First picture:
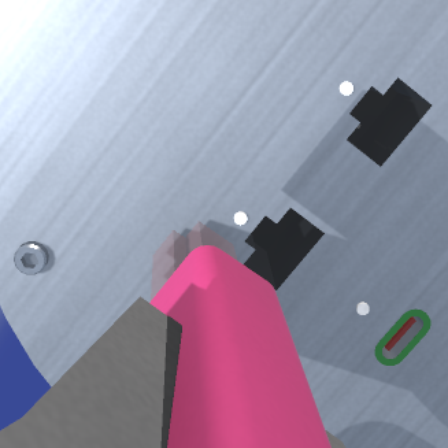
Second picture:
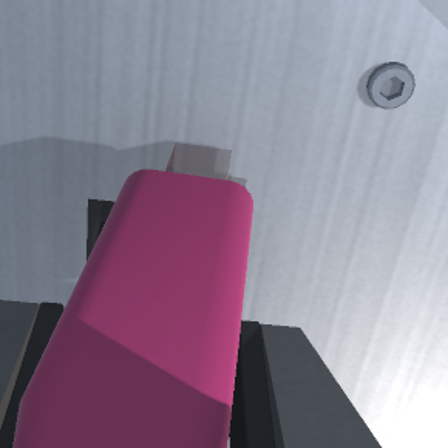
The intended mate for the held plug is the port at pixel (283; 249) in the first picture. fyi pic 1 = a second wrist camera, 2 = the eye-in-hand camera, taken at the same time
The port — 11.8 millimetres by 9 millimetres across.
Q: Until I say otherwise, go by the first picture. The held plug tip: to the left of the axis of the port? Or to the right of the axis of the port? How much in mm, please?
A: 13.9 mm left

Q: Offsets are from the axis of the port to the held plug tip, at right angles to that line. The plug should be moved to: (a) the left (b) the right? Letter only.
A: b

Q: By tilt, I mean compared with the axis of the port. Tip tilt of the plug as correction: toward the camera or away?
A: As correction, the tip should be tilted 4° away from the camera.

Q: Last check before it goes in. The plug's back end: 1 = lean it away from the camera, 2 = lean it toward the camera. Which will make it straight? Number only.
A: 2

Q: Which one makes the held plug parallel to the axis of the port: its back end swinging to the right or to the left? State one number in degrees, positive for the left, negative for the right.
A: 4

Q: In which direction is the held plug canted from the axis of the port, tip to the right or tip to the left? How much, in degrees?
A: 4° left
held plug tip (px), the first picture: [192, 261]
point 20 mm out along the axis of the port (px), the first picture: [306, 318]
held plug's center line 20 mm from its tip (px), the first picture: [200, 343]
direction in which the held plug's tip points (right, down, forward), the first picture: [-0.09, -0.22, 0.97]
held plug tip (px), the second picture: [198, 189]
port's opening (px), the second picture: [112, 241]
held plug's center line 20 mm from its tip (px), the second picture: [174, 280]
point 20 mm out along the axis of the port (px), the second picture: [88, 337]
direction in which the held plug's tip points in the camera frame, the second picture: [0.18, -0.54, 0.82]
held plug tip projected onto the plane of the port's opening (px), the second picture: [198, 184]
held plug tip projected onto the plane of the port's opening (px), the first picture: [192, 257]

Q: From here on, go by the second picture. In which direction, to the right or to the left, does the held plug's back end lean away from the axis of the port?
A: left
